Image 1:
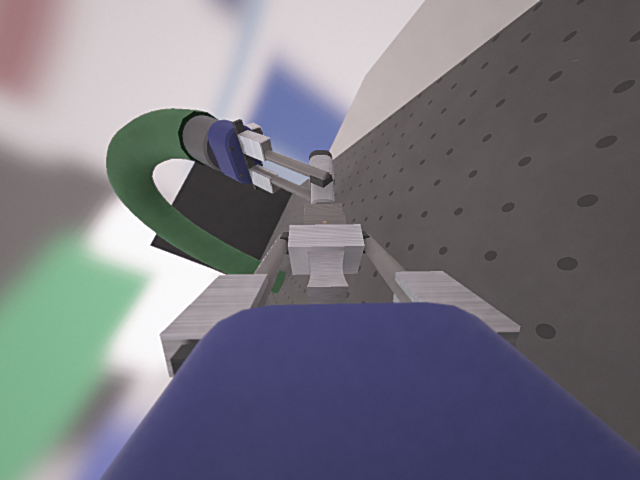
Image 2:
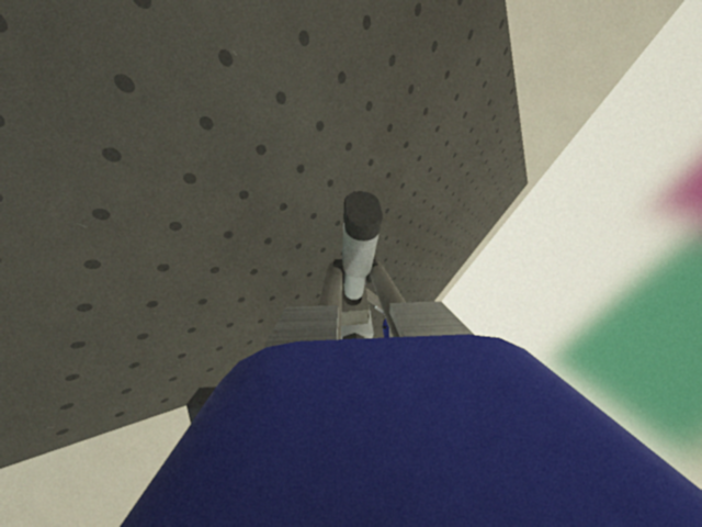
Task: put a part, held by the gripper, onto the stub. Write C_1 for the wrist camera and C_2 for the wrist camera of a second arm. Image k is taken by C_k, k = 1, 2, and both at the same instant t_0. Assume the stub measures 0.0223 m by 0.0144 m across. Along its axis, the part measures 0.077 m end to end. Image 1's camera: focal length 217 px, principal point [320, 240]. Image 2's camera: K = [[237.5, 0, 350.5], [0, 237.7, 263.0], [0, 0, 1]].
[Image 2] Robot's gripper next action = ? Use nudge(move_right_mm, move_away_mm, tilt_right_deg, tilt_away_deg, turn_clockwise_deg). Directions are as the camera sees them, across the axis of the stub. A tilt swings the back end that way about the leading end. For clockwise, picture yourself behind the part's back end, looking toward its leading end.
nudge(0.0, 0.0, 0, 0, 0)

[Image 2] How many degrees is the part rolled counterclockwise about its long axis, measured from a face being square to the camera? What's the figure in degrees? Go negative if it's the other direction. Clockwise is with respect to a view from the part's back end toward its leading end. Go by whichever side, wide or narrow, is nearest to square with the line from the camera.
-13
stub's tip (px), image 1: [323, 206]
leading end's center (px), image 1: [323, 213]
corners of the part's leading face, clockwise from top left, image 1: [304, 203], [342, 202], [340, 223], [305, 223]
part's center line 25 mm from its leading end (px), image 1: [324, 235]
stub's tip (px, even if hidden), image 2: [353, 287]
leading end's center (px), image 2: [352, 293]
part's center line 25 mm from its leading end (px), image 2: [350, 306]
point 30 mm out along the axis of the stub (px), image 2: [351, 304]
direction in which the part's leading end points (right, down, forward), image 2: [0.05, -0.58, -0.82]
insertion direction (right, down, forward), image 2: [0.05, -0.58, -0.82]
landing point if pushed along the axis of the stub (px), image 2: [353, 287]
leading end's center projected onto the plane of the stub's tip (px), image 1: [323, 206]
